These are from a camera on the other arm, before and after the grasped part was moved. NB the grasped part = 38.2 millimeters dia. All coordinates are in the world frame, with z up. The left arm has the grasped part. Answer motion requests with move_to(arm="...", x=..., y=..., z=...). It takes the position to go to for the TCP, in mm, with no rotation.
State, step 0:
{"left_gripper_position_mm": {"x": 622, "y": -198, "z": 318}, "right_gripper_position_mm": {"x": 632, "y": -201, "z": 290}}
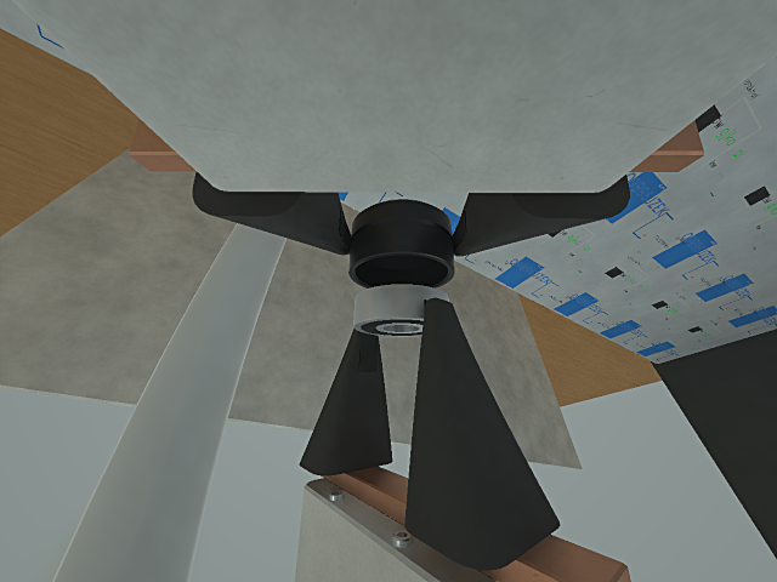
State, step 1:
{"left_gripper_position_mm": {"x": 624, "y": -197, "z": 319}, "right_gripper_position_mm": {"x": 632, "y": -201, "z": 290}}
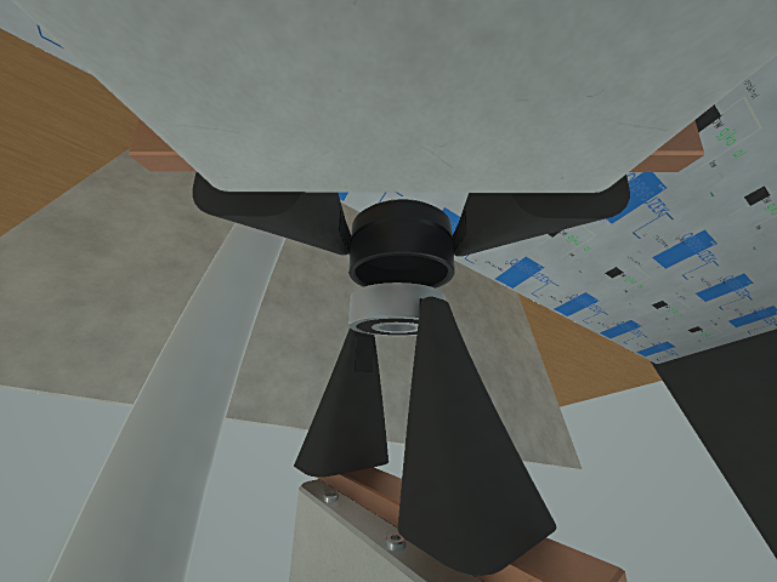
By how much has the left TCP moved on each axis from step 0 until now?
{"x": 2, "y": 1, "z": 1}
